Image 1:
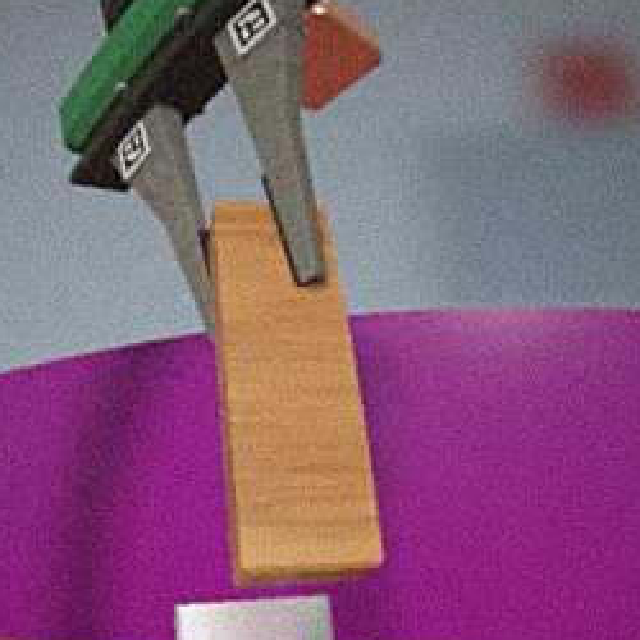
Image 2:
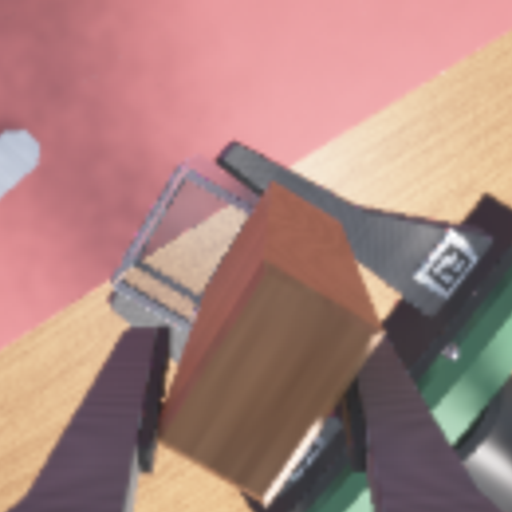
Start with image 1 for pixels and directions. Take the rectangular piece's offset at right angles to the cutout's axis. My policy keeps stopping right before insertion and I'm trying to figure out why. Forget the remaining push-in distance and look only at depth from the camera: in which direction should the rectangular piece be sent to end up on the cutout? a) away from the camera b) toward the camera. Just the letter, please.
a
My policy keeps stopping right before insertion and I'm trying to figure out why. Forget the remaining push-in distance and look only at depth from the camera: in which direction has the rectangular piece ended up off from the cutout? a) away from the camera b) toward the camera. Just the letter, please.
b
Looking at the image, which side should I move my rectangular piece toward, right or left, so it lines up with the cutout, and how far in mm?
Left, 13.5 mm
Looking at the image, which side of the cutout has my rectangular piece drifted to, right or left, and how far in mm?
Right, 13.5 mm
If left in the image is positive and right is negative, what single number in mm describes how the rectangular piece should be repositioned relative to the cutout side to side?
+13.5 mm
